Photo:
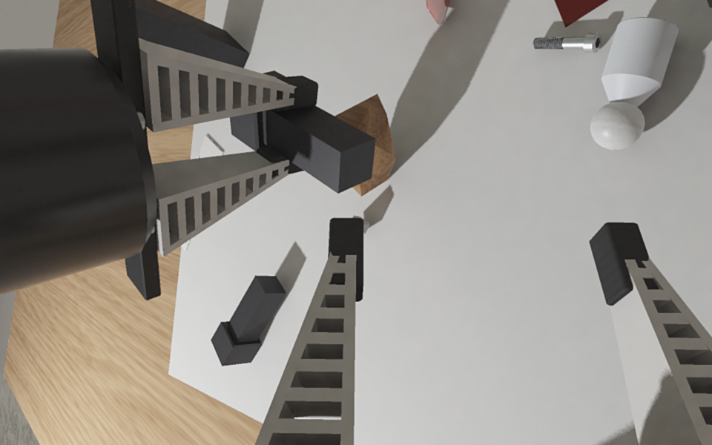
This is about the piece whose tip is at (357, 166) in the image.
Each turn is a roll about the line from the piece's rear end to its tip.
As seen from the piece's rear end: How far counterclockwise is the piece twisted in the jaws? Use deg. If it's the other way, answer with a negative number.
-8
